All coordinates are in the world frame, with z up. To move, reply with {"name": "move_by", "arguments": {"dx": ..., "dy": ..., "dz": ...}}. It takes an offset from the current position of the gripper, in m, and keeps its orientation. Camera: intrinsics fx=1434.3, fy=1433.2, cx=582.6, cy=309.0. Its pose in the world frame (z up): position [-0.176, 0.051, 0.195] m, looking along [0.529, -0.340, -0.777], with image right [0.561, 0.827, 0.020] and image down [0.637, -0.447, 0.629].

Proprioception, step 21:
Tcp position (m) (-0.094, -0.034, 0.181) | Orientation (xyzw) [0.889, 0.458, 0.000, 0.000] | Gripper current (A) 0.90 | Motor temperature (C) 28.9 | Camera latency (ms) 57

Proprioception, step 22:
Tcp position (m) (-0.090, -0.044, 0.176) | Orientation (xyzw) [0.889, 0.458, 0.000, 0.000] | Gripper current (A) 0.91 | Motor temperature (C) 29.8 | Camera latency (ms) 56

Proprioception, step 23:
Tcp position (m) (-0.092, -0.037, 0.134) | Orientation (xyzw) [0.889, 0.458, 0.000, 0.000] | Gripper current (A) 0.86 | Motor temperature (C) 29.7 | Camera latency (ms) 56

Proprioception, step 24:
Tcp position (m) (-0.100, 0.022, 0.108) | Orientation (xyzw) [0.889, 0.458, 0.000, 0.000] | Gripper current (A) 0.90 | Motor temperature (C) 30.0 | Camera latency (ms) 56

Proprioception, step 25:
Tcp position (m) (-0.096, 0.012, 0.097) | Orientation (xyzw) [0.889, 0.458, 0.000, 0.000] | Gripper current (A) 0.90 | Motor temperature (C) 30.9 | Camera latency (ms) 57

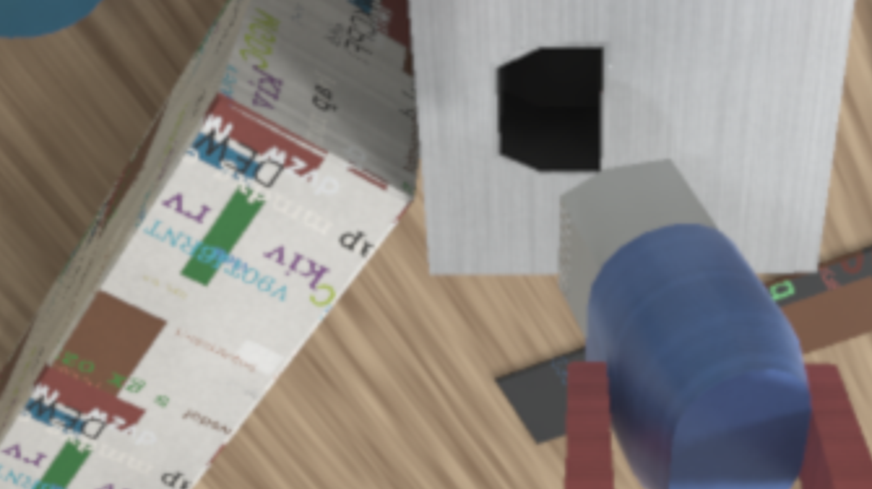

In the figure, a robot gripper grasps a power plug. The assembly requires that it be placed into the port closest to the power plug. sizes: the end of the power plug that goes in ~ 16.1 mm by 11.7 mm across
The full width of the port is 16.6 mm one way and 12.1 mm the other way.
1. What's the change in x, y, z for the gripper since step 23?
(-0.004, 0.049, -0.037)
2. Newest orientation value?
[0.889, 0.458, 0.000, 0.000]
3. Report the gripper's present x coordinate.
-0.096 m
